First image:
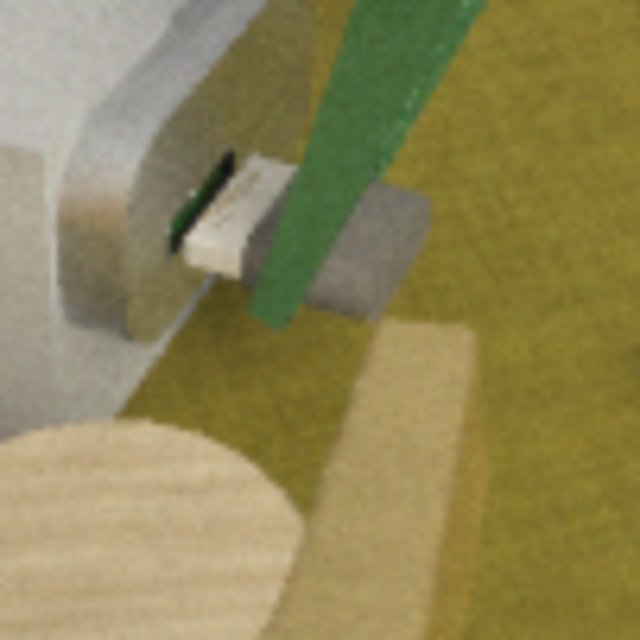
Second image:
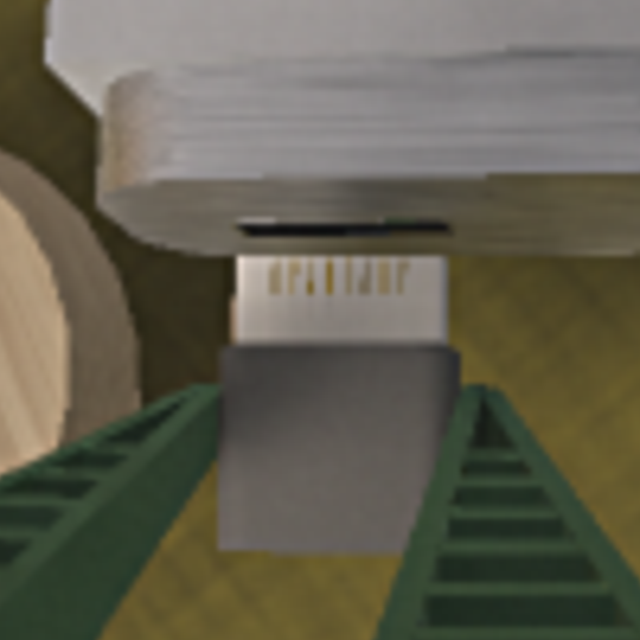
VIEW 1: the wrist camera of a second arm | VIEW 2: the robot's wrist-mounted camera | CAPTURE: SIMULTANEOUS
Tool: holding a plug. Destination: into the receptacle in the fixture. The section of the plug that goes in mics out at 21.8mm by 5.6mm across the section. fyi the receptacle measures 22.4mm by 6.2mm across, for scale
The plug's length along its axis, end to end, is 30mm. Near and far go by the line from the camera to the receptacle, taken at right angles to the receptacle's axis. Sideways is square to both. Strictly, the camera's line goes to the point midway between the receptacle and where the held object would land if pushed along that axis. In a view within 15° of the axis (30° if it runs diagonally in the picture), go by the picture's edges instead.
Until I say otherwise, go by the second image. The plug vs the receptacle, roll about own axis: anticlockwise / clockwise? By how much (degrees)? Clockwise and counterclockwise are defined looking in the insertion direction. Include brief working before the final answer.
Across its leading end, its midline runs from x=241, y=259 to x=447, y=259
Matched to the receptacle, that would run from x=241, y=259 to x=447, y=259
So it's rolled about 0°
So: 0°
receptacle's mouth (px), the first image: x=201, y=203
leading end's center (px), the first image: x=219, y=208
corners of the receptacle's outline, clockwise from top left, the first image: x=233, y=145, x=233, y=177, x=167, y=264, x=165, y=230
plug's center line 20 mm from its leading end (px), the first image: x=338, y=240
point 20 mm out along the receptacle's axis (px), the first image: x=319, y=234
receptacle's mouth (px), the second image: x=344, y=228
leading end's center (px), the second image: x=343, y=259
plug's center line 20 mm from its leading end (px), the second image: x=338, y=452
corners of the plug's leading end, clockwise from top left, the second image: x=235, y=254, x=445, y=254, x=450, y=264, x=246, y=264
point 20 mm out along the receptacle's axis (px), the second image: x=341, y=420
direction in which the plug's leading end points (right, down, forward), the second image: [0.01, -0.98, 0.19]
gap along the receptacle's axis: 3.3 mm
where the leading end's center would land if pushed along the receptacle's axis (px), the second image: x=344, y=228
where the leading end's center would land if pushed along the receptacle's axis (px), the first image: x=200, y=203
